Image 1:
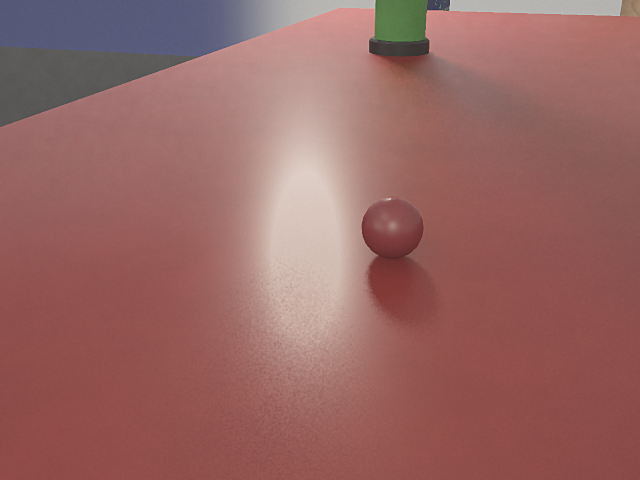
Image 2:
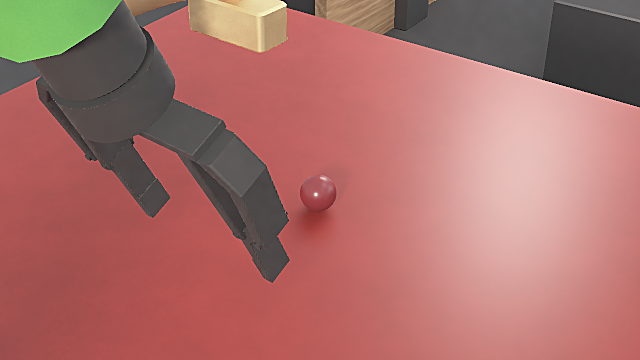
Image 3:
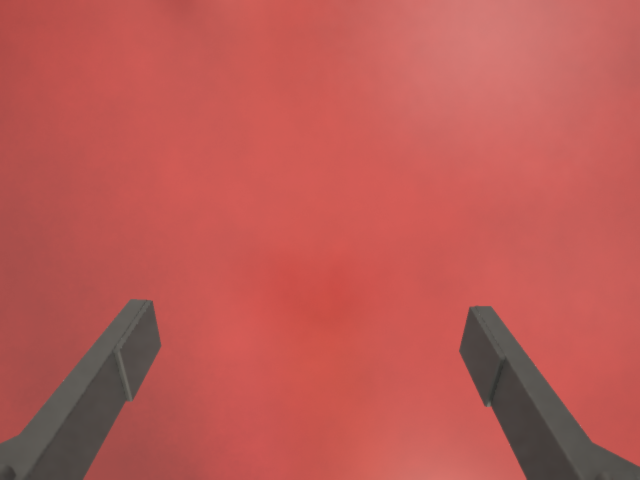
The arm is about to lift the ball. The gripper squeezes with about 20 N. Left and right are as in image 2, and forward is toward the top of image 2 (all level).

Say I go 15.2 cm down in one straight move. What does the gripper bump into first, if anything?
The table
